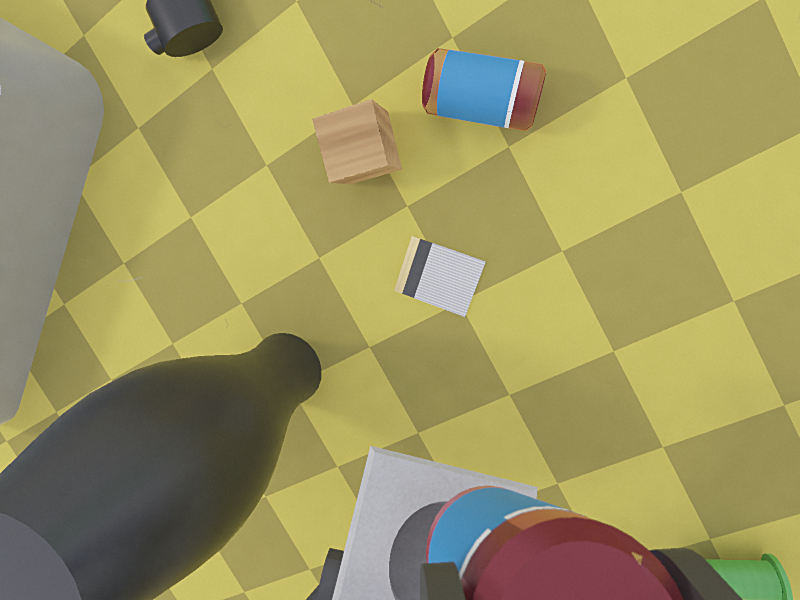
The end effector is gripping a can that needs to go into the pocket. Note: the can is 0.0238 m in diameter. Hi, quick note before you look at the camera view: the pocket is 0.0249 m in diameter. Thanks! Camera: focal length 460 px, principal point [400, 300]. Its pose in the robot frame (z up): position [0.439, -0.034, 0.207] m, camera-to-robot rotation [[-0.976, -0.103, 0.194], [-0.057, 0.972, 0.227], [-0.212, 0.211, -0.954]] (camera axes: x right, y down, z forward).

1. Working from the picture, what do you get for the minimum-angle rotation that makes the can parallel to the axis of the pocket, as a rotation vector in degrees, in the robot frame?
[8, 0, 2]

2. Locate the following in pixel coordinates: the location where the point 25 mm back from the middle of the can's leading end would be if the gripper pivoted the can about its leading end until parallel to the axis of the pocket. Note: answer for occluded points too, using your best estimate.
[527, 565]

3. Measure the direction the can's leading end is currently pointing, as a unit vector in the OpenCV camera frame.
[-0.05, 0.30, 0.95]

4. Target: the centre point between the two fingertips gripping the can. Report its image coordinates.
[546, 572]

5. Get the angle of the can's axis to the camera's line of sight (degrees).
17 degrees

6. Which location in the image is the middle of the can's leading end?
[488, 552]

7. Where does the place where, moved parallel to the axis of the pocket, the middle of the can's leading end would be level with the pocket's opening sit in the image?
[477, 549]

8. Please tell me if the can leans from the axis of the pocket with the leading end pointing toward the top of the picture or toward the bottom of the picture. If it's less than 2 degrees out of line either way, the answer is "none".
up

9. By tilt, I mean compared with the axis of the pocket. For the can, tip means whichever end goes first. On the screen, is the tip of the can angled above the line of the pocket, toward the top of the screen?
Yes

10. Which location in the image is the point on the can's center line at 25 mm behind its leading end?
[530, 594]

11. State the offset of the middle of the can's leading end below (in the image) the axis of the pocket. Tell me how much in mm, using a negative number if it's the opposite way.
-3.2

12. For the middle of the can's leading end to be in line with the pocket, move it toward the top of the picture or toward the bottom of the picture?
down

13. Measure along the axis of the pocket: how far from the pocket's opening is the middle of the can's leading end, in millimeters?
Hard to tell from nearly end-on: roughly 6 to 18 mm. A side view would help.

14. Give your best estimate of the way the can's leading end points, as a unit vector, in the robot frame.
[0.20, 0.51, -0.84]

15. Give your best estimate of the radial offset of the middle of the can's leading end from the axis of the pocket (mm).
6.7 mm
